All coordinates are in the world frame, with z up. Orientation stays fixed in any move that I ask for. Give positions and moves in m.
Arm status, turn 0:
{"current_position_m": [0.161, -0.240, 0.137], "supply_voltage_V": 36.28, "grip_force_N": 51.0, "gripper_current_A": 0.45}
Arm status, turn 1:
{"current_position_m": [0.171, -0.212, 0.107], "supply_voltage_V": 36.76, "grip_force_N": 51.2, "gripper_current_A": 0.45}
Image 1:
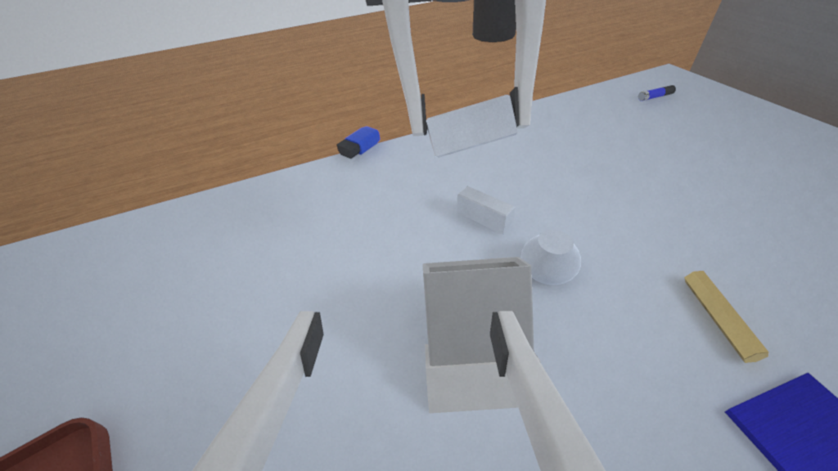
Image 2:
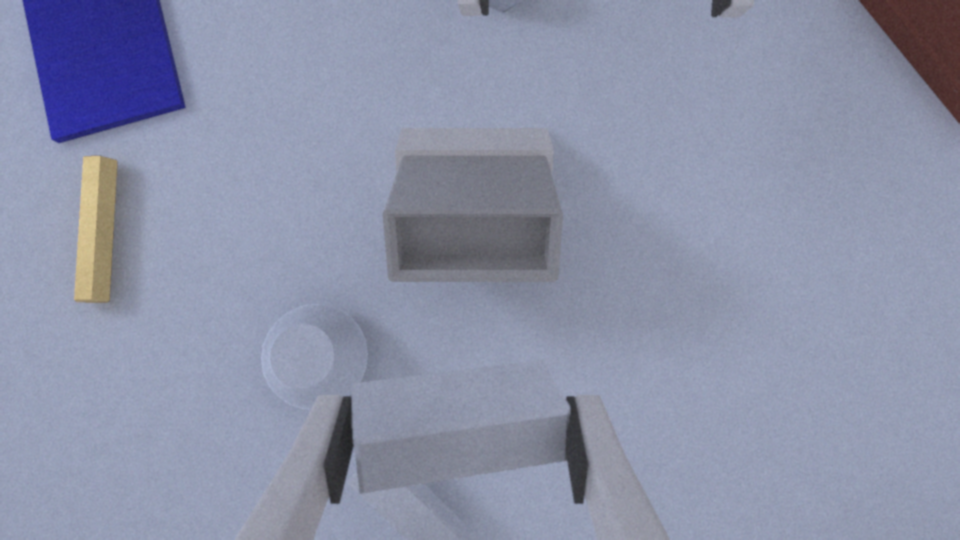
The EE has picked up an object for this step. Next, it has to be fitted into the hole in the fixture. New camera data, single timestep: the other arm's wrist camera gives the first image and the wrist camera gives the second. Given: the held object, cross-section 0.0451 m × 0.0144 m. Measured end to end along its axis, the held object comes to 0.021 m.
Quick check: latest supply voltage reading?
36.76 V
